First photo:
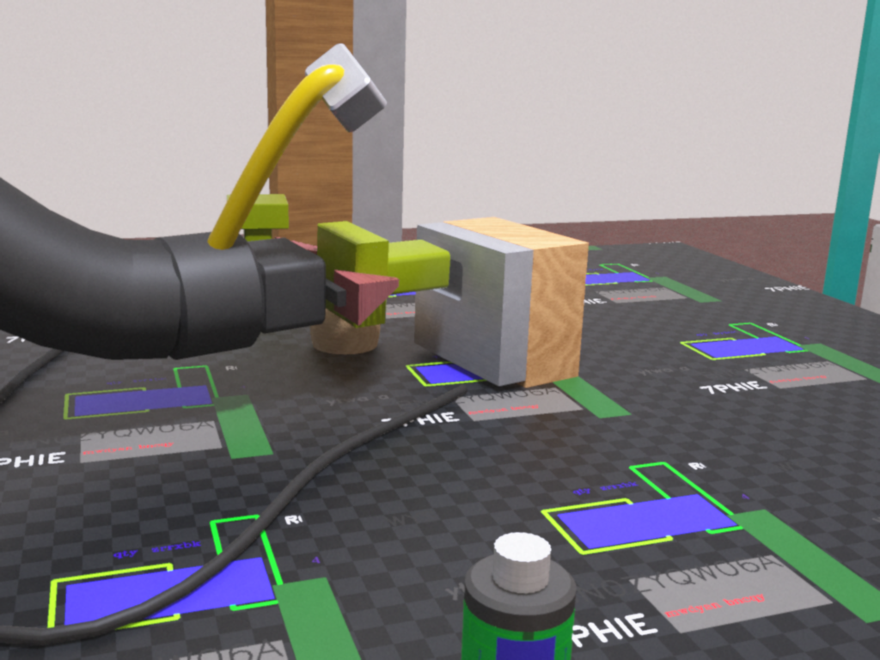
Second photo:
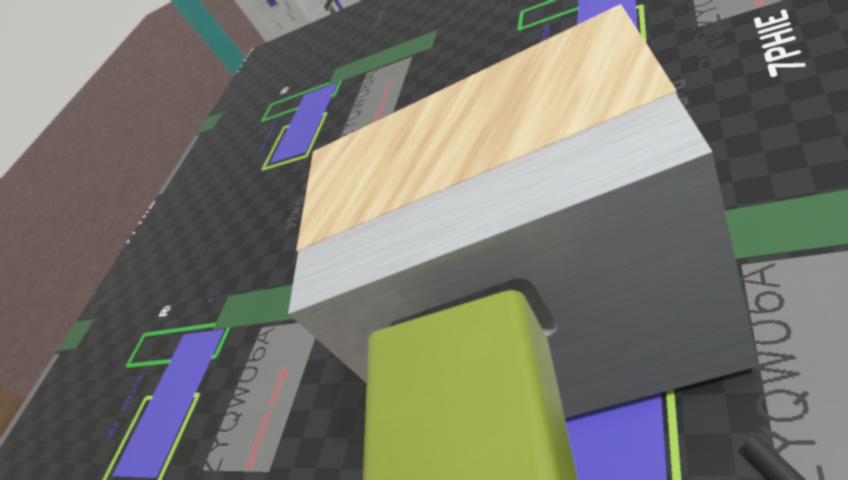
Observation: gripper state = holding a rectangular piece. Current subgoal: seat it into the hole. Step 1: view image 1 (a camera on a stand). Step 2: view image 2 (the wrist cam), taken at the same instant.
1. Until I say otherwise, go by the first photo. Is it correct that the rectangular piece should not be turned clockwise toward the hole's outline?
Yes
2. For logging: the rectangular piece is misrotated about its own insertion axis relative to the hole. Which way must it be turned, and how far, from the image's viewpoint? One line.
counterclockwise 3 degrees
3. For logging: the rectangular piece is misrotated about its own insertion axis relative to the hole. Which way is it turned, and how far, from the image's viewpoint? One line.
clockwise 3 degrees
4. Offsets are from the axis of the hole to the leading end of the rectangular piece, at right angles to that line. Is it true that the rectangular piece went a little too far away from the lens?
No
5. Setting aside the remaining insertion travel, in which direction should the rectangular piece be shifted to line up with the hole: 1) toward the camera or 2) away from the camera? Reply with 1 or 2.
2
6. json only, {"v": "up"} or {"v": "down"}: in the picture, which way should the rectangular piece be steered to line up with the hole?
{"v": "down"}
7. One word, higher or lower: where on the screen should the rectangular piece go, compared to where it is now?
lower
